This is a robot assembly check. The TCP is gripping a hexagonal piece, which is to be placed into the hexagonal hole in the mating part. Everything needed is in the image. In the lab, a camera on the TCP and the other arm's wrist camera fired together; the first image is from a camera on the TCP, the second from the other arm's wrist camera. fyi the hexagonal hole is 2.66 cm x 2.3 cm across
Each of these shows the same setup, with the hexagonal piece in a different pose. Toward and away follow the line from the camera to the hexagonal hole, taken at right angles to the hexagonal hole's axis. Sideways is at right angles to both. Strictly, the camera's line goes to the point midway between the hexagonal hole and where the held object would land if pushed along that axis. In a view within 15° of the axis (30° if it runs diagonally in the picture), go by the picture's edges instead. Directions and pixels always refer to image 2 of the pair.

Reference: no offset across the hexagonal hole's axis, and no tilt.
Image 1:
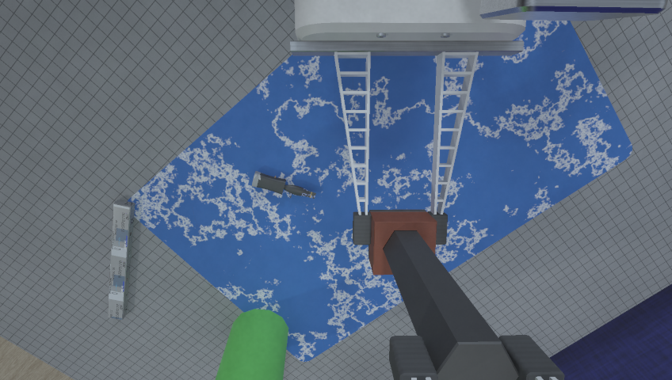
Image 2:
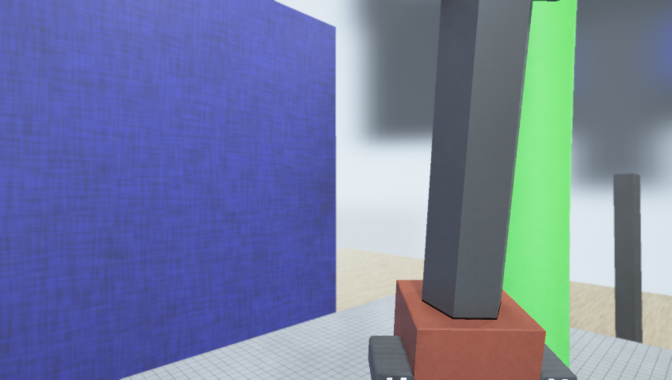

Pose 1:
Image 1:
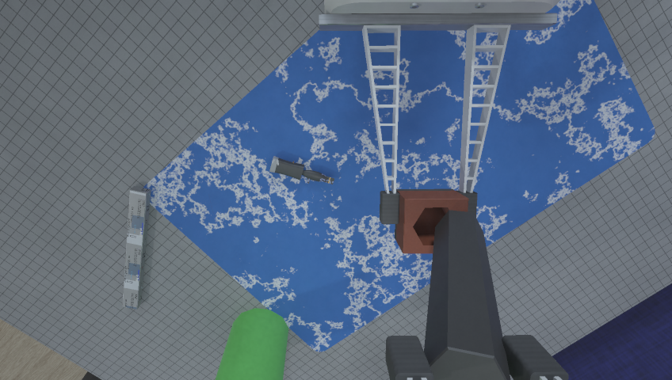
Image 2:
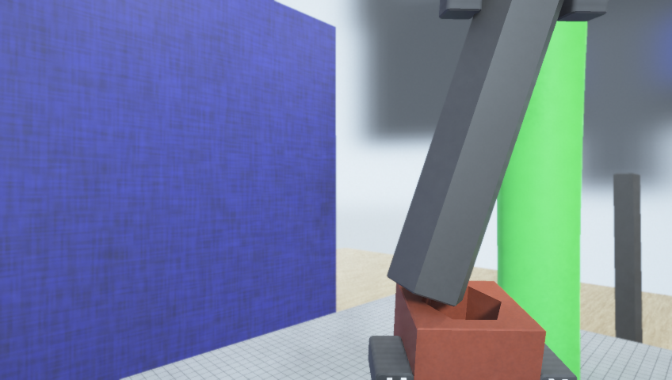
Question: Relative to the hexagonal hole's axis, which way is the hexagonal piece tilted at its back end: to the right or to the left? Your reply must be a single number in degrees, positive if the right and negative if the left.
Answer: +14
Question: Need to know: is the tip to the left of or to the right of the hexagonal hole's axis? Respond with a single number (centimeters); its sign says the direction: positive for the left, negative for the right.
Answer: +1.19
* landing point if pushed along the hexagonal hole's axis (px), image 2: [423, 300]
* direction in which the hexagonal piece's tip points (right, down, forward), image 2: [-0.31, 0.95, 0.02]
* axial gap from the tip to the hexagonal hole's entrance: 0.38 cm

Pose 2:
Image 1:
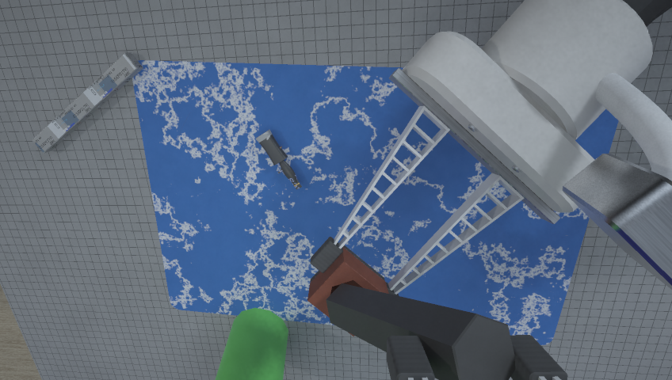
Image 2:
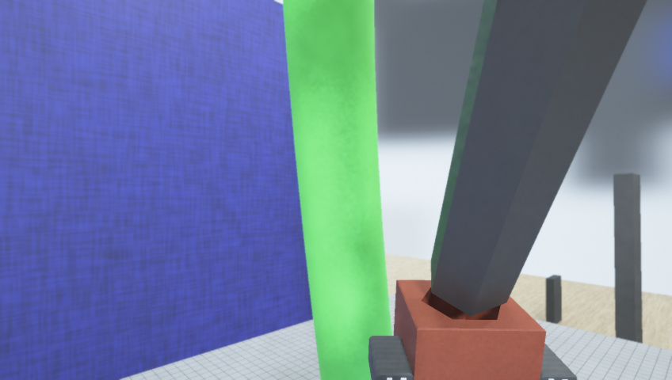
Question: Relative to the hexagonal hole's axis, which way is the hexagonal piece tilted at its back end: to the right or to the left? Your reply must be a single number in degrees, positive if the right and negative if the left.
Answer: +7
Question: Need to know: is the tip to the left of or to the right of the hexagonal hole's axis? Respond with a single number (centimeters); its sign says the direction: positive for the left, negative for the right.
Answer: -0.10
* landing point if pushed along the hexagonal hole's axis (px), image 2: [464, 299]
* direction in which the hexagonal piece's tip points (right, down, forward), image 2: [0.04, 0.77, 0.64]
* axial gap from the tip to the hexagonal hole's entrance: 0.64 cm

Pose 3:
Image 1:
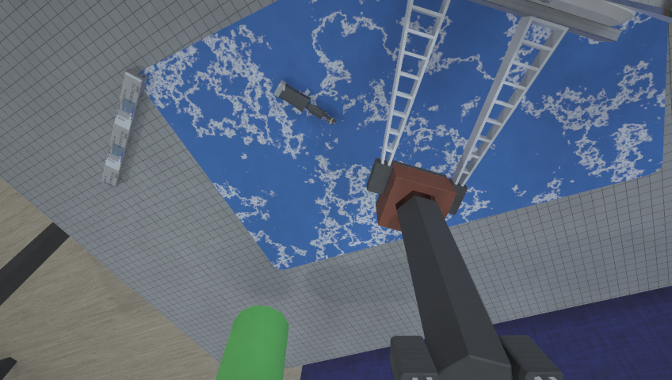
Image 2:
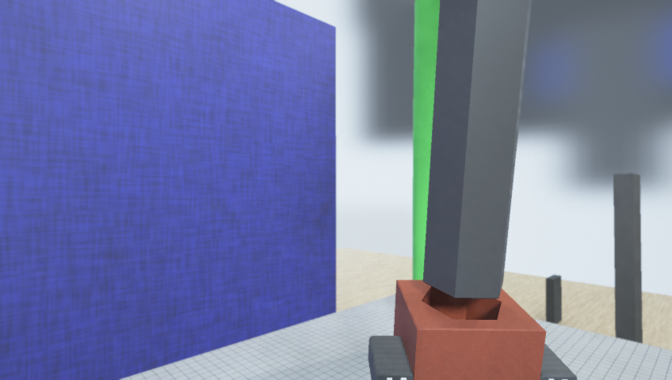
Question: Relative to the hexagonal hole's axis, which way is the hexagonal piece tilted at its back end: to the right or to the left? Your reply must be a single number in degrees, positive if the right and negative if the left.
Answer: 0
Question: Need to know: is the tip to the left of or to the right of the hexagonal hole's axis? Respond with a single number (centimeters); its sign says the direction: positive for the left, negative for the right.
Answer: 0.00
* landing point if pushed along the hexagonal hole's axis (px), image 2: [461, 301]
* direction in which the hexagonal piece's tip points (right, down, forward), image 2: [-0.02, 0.99, 0.17]
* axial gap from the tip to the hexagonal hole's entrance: 0.63 cm

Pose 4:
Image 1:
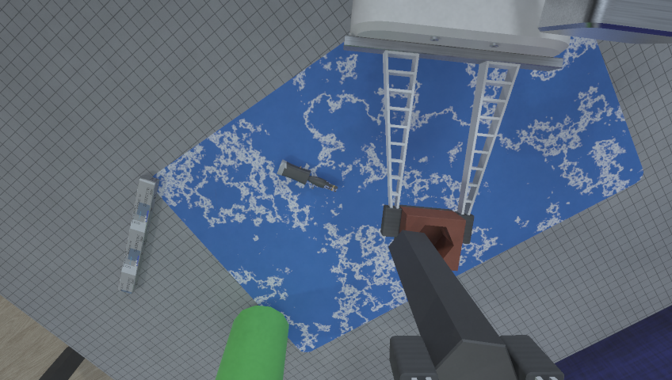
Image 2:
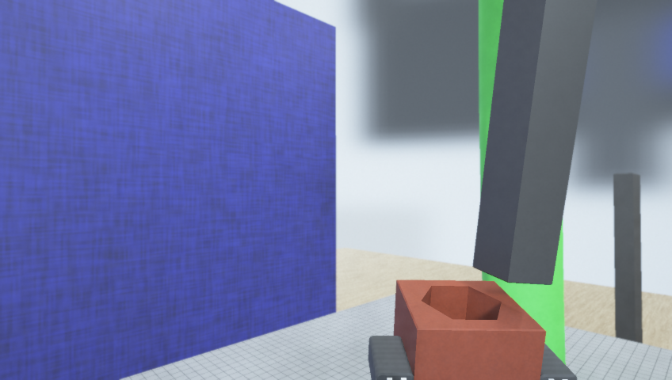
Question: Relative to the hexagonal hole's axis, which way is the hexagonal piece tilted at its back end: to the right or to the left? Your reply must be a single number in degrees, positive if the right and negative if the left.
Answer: +1
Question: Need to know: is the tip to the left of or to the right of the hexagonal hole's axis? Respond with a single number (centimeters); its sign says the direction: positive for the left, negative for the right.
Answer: -1.44
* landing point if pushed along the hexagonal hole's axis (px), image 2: [509, 299]
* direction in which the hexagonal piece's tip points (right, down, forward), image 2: [-0.05, 0.98, 0.17]
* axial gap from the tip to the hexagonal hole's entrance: 1.05 cm
